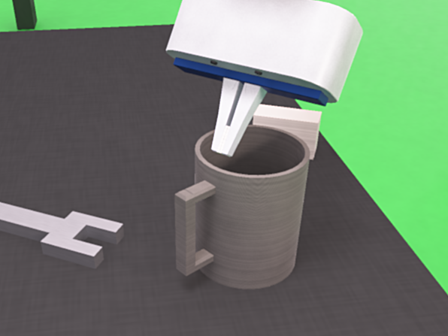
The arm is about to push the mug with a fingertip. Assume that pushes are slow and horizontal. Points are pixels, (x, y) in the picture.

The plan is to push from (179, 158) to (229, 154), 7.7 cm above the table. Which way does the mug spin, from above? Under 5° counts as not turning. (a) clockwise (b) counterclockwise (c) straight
a
